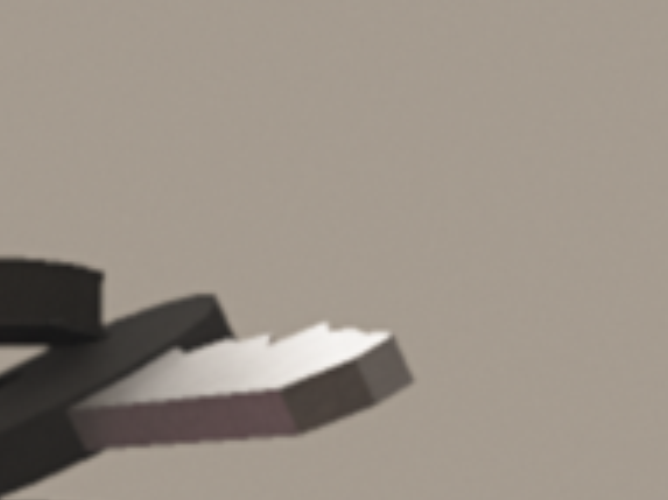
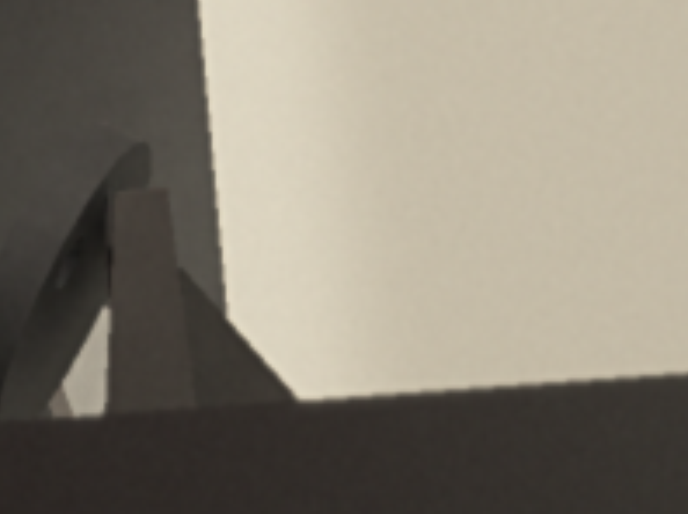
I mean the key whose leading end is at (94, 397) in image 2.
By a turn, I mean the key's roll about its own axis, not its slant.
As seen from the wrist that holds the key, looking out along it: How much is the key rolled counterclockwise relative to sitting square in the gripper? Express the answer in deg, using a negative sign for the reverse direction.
-30.9
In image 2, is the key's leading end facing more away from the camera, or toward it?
Away
